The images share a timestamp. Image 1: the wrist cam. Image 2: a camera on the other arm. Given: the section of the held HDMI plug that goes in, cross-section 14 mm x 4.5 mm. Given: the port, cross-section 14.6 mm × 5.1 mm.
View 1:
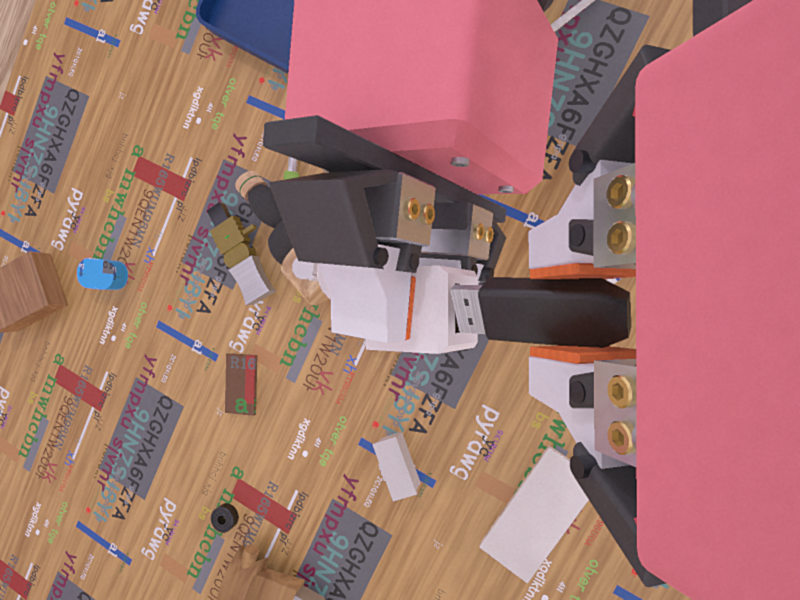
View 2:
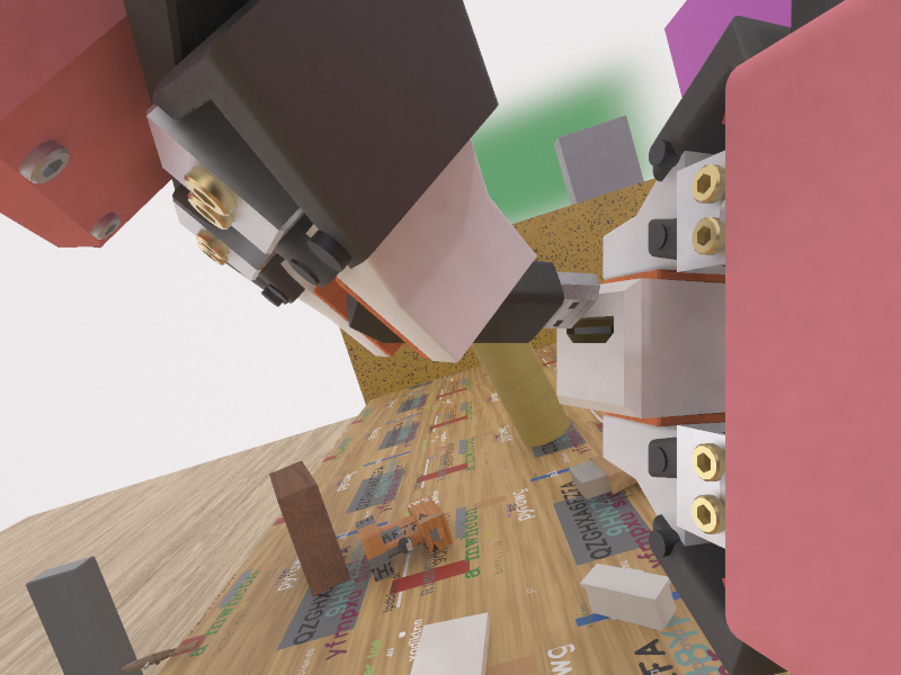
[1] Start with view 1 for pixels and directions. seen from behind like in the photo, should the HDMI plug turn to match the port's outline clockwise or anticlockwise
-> clockwise
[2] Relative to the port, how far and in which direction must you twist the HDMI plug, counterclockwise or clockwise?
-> Twist it 31° clockwise.
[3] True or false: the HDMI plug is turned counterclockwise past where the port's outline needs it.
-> True
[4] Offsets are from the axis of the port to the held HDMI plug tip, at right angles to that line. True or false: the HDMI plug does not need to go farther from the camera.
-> False
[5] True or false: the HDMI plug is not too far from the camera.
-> True
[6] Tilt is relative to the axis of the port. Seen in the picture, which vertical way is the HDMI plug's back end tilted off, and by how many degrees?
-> Down, 2°
